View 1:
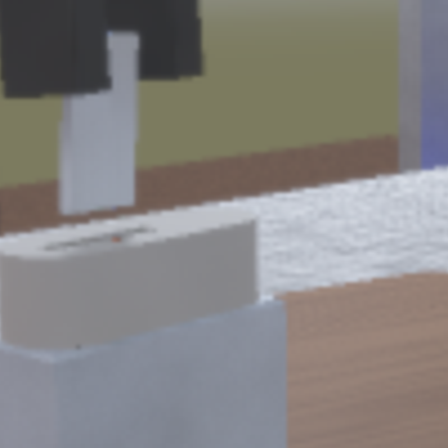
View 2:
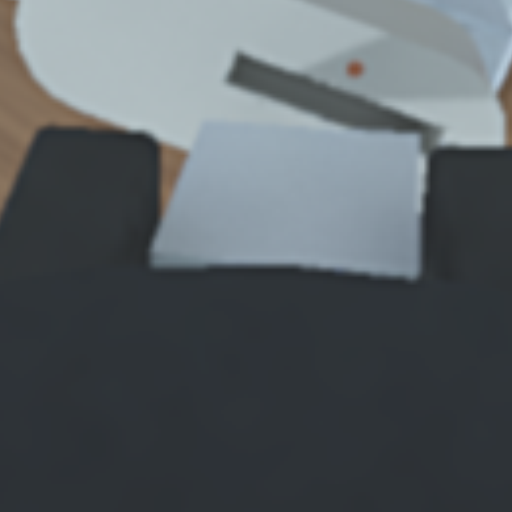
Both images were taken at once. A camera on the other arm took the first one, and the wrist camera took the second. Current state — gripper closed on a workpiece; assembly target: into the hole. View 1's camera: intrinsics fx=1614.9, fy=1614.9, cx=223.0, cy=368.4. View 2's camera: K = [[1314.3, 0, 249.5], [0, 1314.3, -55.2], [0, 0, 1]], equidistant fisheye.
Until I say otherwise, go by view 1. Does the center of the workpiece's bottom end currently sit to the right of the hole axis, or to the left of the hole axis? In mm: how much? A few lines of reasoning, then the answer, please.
Leading end at [98, 209], hole at [98, 238]
Gap along the axis ≈ 4.8 mm
Pushed straight in, it lands at [99, 234]
Its miss has a component of 1.3 px to the right
Scale that way ≈ 5.44 px/mm
Offset = 1.3 / 5.44 = 0.2 mm
Answer: right, 0.2 mm

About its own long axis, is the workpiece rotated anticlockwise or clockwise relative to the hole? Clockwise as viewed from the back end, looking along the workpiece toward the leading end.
anticlockwise

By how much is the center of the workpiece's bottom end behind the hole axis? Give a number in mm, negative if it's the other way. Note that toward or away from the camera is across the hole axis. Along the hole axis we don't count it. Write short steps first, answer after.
View 1: leading end at [98, 209], hole at [98, 238]
View 2: leading end at [310, 135], hole at [337, 106]
Let g be the gap along the axis, d the offset away from view 1's camera, and s the offset to the right in view 1
s ≈ 0.2 mm
In view 1 it looks 5.3 mm out along the axis: 0.98 g + 0.18 d = 5.3
In view 2 it looks -3.3 mm across the axis (right is positive): -0.92 d - 0.39 s = -3.3
Solving: g = 4.8 mm, d = 3.5 mm
Answer: 3.5

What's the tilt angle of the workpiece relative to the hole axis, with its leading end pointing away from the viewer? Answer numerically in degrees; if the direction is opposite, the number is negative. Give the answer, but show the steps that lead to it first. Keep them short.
If it were straight, the workpiece would be seen about 81° from end-on
It's seen about 84° from end-on
Its back end leans 84 - 81 = 3° away from the viewer, so its leading end points toward the viewer
Answer: -3

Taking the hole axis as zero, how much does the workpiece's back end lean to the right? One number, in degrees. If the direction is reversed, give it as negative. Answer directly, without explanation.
4

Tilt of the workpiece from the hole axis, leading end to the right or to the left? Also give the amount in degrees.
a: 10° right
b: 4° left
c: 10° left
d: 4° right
b
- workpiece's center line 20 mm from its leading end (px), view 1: [100, 99]
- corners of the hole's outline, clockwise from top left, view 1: [35, 247], [142, 226], [157, 229], [50, 250]
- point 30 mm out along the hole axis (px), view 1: [90, 72]
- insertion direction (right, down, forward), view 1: [0.02, 0.96, 0.26]
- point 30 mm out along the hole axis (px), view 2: [346, 235]
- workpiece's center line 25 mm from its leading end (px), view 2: [289, 239]
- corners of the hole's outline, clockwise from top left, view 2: [237, 51], [448, 129], [433, 159], [224, 82]
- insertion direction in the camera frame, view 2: [0.03, -0.29, 0.96]
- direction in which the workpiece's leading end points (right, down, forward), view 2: [0.12, -0.26, 0.96]
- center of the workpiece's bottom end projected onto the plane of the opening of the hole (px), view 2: [309, 117]

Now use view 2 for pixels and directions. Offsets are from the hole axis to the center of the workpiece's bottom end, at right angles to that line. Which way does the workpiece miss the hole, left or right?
left

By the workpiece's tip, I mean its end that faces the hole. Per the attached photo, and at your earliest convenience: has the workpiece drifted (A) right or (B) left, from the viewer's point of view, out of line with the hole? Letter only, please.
B

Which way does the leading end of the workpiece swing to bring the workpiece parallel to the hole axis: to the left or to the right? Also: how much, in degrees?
left, 5°

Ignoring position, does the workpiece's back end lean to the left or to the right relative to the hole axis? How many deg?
left, 5°
